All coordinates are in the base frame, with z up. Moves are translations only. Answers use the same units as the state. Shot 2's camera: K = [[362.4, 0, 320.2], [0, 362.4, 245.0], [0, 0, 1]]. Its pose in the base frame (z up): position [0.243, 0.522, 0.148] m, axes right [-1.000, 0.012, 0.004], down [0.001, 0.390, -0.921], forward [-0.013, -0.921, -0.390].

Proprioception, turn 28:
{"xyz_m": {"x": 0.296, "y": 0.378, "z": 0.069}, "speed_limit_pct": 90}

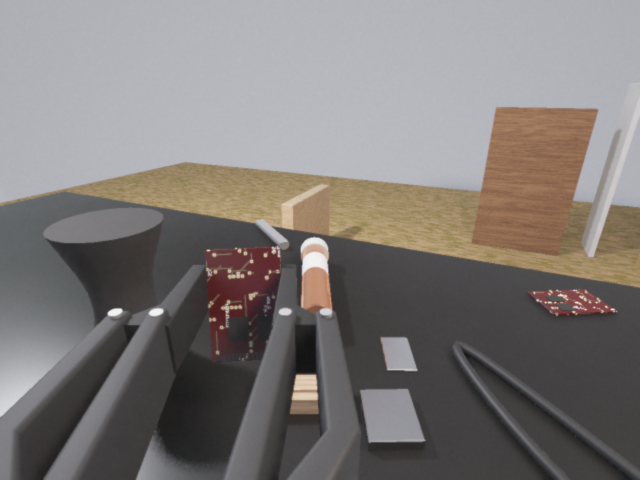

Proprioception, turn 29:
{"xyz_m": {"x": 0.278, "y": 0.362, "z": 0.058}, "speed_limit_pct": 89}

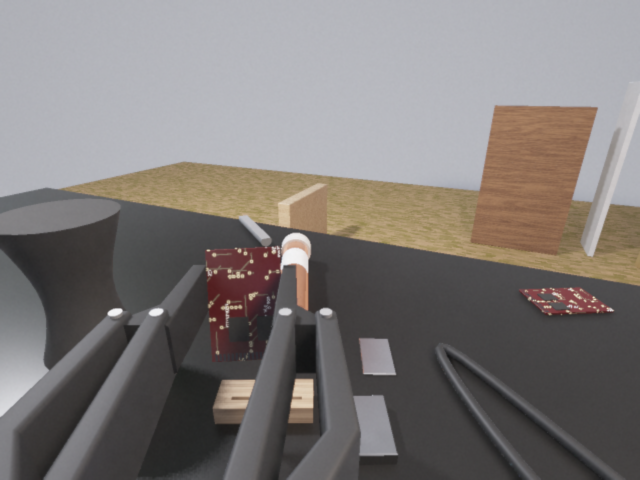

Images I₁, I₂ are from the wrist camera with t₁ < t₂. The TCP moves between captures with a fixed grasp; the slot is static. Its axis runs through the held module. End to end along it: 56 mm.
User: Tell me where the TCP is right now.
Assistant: {"x": 0.278, "y": 0.362, "z": 0.058}
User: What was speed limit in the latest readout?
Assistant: 89%
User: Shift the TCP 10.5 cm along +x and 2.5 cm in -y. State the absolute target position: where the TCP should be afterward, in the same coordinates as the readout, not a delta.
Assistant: {"x": 0.383, "y": 0.337, "z": 0.058}
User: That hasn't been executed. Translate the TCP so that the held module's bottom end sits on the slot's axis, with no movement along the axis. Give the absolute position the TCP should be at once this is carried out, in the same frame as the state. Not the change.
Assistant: {"x": 0.271, "y": 0.362, "z": 0.058}
